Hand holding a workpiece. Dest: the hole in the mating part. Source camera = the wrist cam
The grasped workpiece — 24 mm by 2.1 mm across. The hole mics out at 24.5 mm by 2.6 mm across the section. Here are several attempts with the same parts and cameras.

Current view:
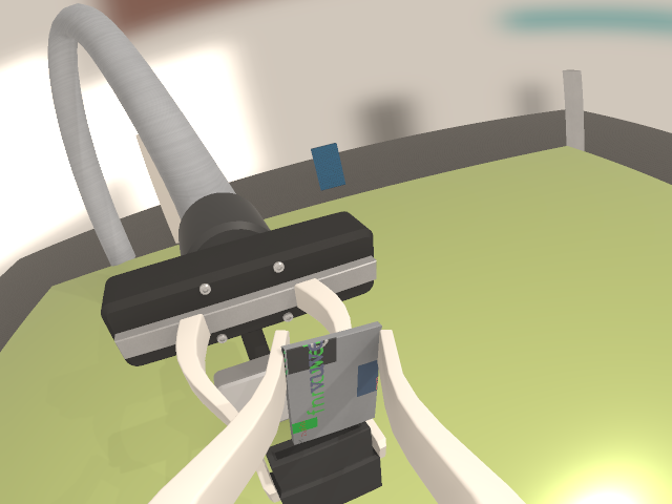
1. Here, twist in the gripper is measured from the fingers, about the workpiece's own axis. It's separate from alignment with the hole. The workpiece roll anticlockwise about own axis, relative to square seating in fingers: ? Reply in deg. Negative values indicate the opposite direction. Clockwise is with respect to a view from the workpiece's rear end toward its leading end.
24

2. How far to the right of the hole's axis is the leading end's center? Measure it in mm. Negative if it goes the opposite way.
5.3

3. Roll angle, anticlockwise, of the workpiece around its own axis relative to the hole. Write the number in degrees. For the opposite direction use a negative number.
1

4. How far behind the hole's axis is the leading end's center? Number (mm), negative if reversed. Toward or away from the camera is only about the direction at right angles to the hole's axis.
0.8
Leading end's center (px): [334, 429]
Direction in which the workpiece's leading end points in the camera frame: [0.00, 0.93, 0.37]

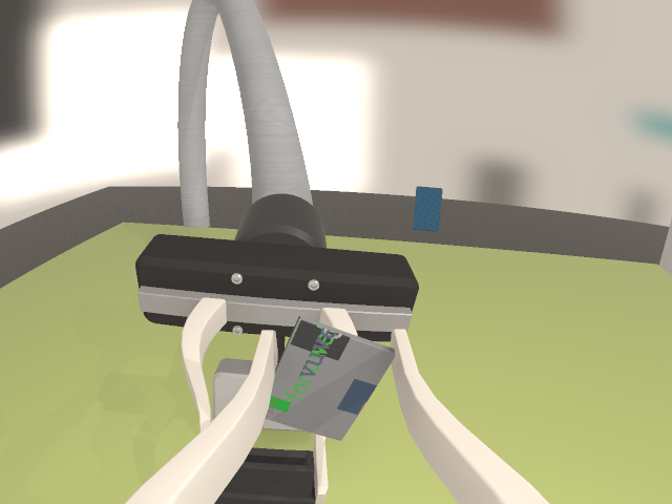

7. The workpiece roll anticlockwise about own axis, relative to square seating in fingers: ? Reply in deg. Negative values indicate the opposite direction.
1

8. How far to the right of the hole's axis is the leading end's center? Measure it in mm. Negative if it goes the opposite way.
10.2

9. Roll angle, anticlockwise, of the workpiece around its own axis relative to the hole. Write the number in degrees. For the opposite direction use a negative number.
-5

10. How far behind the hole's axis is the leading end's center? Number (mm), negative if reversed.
5.3
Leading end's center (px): [299, 427]
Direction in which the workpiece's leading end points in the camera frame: [-0.40, 0.87, 0.28]
